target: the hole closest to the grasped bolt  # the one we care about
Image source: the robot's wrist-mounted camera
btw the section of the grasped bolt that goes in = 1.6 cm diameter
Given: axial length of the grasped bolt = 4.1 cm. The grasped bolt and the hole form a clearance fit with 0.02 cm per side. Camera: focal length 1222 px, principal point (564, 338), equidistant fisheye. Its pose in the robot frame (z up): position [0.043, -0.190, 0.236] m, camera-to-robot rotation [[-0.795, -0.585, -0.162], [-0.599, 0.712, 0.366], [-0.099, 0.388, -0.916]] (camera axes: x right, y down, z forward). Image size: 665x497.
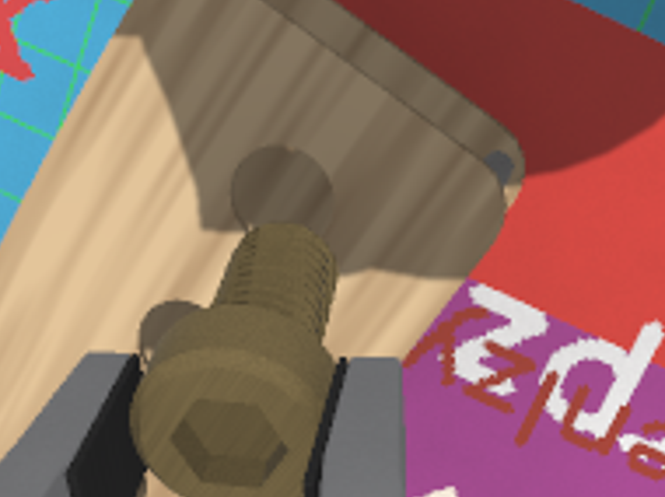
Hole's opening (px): (281, 198)
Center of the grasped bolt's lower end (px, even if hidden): (285, 267)
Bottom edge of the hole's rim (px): (285, 250)
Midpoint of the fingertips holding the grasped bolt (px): (244, 404)
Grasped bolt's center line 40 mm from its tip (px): (230, 438)
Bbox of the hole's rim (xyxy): [230, 144, 334, 250]
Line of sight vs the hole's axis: 25°
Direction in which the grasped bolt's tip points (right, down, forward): [-0.03, -0.54, 0.84]
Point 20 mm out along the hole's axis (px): (235, 241)
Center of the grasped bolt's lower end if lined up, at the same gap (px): (264, 213)
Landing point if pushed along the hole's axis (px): (300, 250)
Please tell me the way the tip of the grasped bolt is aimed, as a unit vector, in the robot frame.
[0.21, -0.06, -0.98]
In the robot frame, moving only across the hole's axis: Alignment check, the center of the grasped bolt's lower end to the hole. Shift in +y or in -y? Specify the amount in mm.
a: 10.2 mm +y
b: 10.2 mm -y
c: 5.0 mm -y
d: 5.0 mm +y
c
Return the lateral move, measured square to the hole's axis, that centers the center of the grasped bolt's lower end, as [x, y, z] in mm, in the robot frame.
[6.8, -5.0, 0.0]
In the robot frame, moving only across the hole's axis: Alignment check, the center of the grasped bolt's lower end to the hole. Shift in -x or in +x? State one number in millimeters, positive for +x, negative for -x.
6.8
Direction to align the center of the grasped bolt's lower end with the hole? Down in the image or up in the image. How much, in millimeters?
Up, 8.1 mm
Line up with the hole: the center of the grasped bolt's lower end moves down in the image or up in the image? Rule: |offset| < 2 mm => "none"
Up
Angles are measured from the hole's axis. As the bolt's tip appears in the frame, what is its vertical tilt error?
Tip tilted up
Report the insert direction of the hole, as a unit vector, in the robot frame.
[0.00, 0.00, -1.00]
